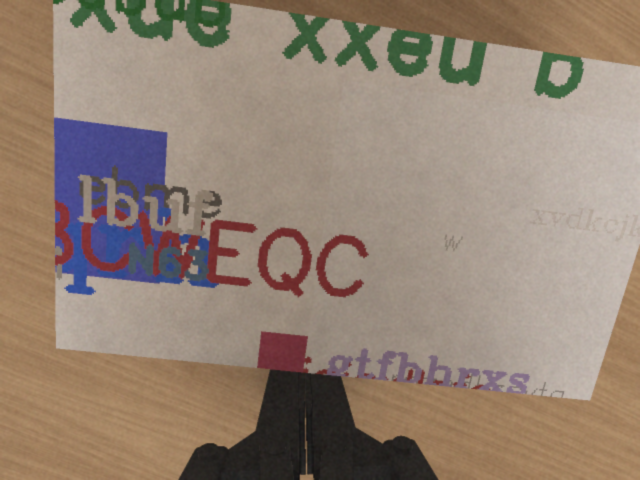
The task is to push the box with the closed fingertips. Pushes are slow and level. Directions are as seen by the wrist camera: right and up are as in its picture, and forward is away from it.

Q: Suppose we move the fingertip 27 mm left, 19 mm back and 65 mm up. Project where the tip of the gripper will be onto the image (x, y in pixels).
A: (202, 183)

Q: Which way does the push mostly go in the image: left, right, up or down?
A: up

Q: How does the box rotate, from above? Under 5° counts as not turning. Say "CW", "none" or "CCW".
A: CW
